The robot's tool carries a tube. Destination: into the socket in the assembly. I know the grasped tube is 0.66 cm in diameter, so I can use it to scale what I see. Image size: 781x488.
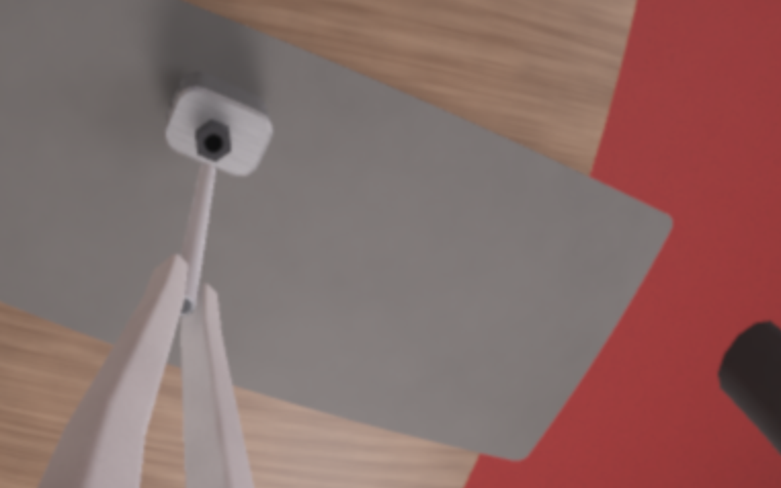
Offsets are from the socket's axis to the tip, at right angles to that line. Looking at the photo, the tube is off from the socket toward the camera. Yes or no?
No
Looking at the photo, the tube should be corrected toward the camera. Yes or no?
Yes
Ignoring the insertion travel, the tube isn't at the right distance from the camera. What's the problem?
It's too far from the camera.
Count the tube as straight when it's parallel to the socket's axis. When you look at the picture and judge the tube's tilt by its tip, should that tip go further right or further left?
The tip should go further left.
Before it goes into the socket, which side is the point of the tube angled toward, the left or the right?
It's angled toward the right.
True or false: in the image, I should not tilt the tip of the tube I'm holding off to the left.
False
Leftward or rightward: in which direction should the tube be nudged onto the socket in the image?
Rightward
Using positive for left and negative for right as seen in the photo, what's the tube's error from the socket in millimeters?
+2.1 mm
